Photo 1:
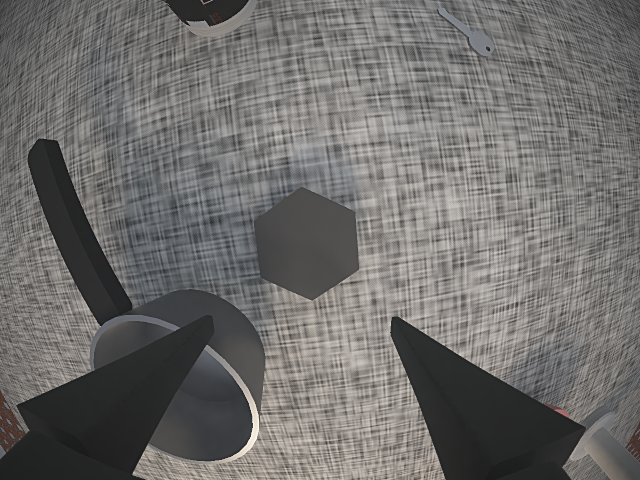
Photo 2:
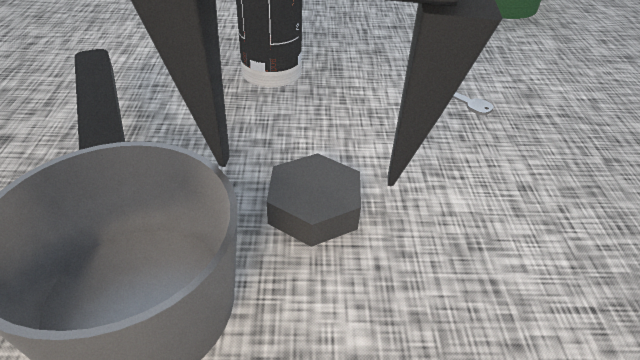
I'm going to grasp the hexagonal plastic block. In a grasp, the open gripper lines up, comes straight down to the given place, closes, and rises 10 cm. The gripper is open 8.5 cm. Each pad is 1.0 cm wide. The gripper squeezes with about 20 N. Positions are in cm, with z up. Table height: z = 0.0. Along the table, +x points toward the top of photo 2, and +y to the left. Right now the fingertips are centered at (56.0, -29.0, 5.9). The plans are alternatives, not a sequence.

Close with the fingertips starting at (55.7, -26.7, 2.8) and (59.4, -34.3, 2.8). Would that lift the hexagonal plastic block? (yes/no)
no

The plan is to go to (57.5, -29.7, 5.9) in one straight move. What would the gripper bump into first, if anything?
Nothing

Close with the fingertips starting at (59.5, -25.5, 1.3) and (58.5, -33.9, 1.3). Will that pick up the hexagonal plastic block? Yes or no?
Yes
